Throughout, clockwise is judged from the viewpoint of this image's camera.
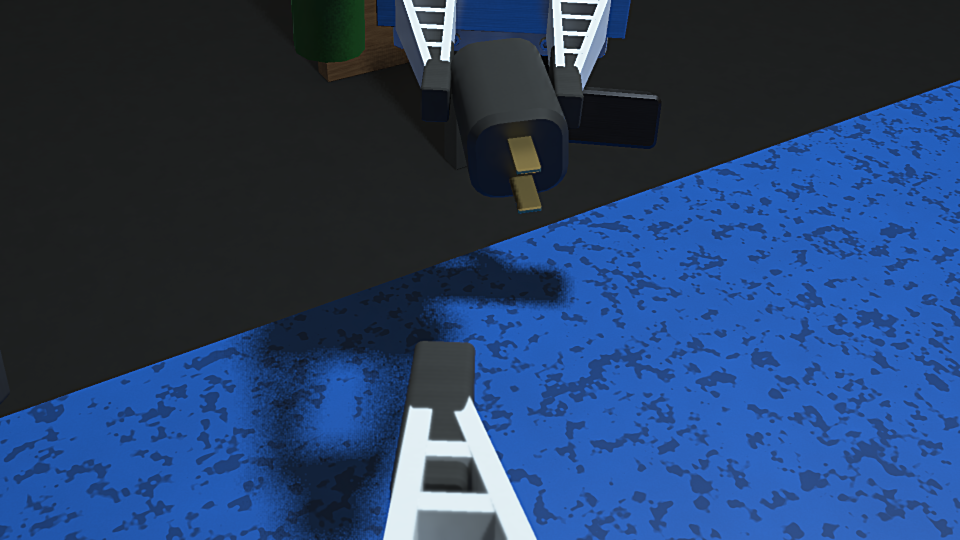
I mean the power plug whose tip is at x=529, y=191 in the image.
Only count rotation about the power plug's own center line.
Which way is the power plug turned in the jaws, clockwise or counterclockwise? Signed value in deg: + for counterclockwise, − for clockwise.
6
